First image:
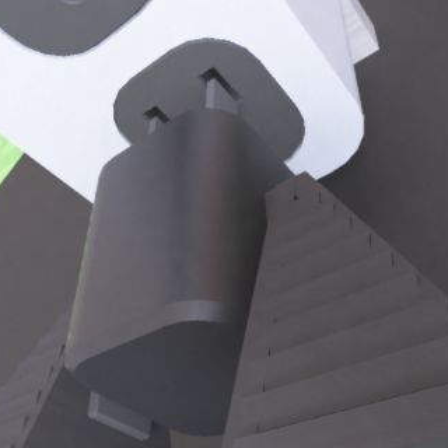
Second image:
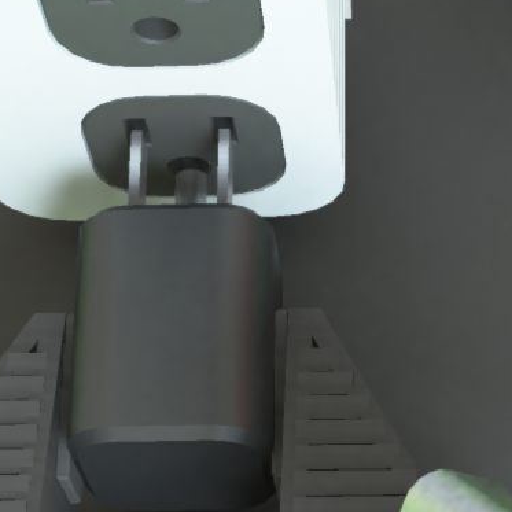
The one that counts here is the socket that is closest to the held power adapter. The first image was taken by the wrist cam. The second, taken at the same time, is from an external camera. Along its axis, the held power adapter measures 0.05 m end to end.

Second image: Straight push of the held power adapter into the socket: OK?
Yes. It's lined up and straight, so guide it straight in.
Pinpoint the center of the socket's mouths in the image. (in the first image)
(210, 126)
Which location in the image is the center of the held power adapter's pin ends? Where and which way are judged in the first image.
(211, 129)
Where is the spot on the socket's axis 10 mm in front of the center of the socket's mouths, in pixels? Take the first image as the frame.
(208, 165)
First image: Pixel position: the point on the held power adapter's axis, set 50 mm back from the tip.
(202, 386)
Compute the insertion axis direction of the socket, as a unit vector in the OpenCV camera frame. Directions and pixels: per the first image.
[0.03, -0.81, 0.59]
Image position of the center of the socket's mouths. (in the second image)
(184, 148)
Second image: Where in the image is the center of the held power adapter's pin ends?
(187, 155)
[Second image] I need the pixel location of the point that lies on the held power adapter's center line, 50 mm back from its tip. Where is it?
(175, 475)
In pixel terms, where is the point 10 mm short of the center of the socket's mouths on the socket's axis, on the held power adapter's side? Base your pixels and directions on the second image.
(182, 208)
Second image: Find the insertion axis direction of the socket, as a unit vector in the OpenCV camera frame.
[0.01, -0.90, 0.44]
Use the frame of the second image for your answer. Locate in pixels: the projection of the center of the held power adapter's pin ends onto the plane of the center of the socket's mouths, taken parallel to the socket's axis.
(187, 148)
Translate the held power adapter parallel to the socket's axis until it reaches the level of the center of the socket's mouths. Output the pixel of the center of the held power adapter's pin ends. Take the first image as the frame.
(211, 125)
